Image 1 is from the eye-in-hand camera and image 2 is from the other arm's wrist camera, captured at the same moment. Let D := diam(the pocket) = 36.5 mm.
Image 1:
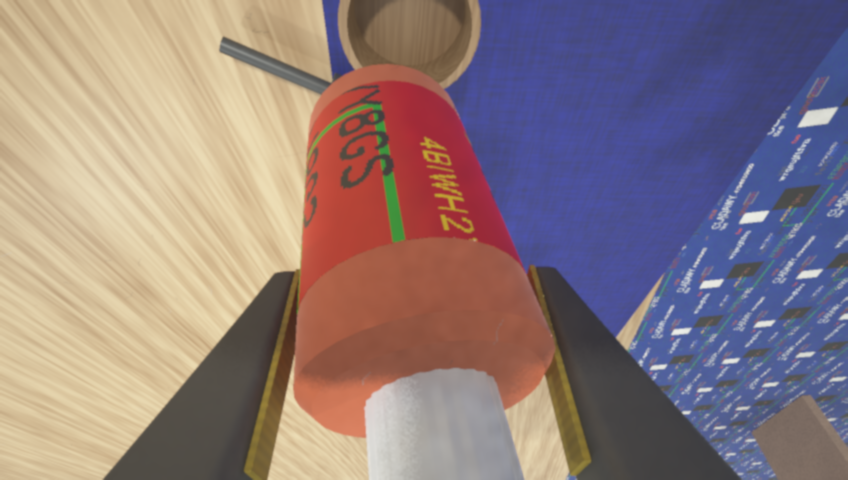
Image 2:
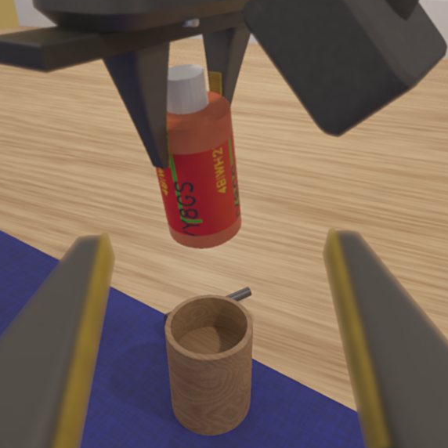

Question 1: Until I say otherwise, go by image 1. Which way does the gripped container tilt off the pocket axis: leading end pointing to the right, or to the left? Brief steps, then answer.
Leading end at [385, 133]
50 mm back along its center line: [422, 347]
If it were straight, that would be at [368, 347]
The difference has a component of 54.3 px to the right
At about 7.91 px/mm, that's 54.3 / 7.91 = 6.9 mm
Its back end leans asin(6.9 / 50) = 8° that way, so its leading end points to the left
Answer: Left
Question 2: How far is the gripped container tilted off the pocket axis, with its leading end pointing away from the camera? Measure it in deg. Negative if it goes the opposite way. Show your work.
If it were straight, the gripped container would be seen about 31° from end-on
It's seen about 33° from end-on
Its back end leans 33 - 31 = 2° further from the camera, so its leading end points nearer to the camera
Answer: -2
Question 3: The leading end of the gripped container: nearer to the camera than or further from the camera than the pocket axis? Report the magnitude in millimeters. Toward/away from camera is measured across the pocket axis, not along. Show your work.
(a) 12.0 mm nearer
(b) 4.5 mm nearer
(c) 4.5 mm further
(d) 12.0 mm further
Image 1: leading end at [385, 133], pocket at [409, 31]
Image 2: leading end at [206, 227], pocket at [209, 323]
Let g be the gap along the axis, d the offset away from image 1's camera, and s the offset to the right in image 1
s ≈ -5.2 mm
In image 1 it looks 19.3 mm out along the axis: 0.31 g + 0.95 d + 0.06 s = 19.3
In image 2 it looks 40.0 mm out along the axis: 0.71 g + 0.45 d - 0.55 s = 40.0
Solving: g = 49.5 mm, d = 4.5 mm
Answer: c
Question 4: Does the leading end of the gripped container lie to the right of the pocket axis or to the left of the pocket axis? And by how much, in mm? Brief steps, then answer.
Leading end at [385, 133], pocket at [409, 31]
Gap along the axis ≈ 49.8 mm
Pushed straight in, it lands at [391, 45]
Its miss has a component of 17.5 px to the left
Scale that way ≈ 3.38 px/mm
Offset = 17.5 / 3.38 = 5.2 mm
Answer: 5.2 mm left
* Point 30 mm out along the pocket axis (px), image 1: [410, 74]
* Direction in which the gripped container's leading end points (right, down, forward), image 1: [-0.16, -0.73, 0.66]
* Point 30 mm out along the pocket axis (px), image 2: [207, 273]
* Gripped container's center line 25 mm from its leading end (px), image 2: [198, 179]
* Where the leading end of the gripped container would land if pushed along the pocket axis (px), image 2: [208, 313]
